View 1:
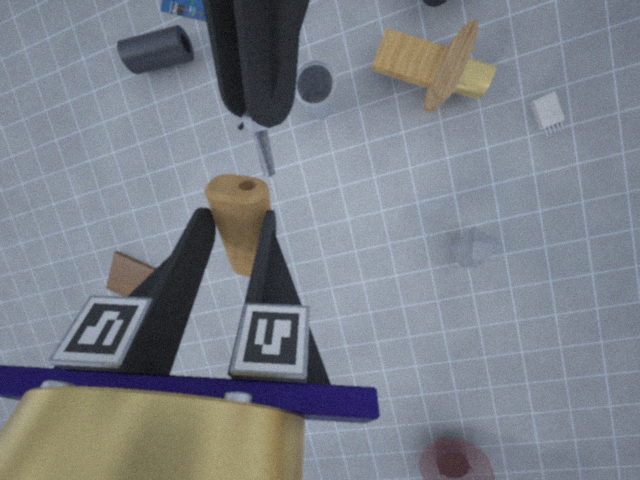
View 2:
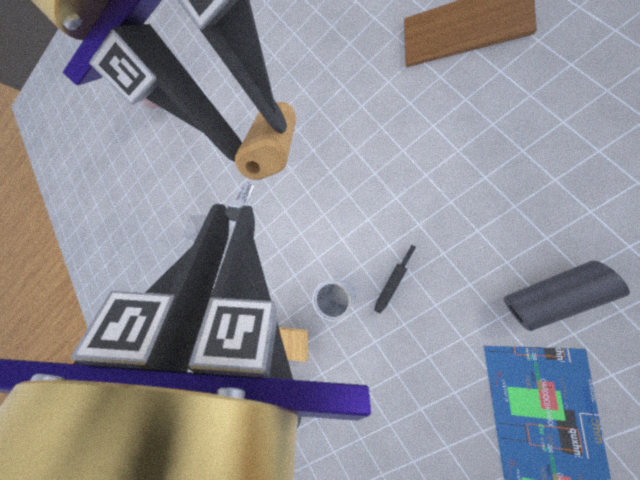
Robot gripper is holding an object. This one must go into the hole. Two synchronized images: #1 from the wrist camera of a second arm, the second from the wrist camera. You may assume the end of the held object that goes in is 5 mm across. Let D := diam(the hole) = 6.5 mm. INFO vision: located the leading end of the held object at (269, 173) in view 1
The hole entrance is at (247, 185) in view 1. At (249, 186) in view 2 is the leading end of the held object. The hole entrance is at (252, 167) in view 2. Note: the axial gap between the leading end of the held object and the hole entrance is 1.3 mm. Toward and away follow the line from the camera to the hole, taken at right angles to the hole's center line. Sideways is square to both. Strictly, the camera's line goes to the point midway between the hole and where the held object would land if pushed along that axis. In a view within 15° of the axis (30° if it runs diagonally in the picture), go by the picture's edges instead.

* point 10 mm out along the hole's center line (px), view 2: (247, 180)
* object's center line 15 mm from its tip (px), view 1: (261, 137)
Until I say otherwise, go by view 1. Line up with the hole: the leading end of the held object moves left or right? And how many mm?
left, 9 mm
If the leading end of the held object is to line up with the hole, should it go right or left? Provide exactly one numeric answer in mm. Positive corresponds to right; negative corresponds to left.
-9
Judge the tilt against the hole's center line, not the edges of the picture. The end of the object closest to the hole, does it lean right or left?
It leans right.
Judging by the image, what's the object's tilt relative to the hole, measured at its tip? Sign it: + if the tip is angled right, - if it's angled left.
5°
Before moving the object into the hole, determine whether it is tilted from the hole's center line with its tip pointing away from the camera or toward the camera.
away
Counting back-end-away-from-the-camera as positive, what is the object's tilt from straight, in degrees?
-4 degrees
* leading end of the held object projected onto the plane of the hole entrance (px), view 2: (249, 185)
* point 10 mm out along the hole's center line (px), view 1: (242, 160)
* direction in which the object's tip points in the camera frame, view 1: [0.07, 0.60, 0.80]
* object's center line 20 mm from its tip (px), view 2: (237, 209)
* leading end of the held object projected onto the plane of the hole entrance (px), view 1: (269, 176)
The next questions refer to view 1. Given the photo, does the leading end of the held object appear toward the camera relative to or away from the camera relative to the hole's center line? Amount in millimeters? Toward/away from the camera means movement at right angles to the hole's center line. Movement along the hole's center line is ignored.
away, 4 mm
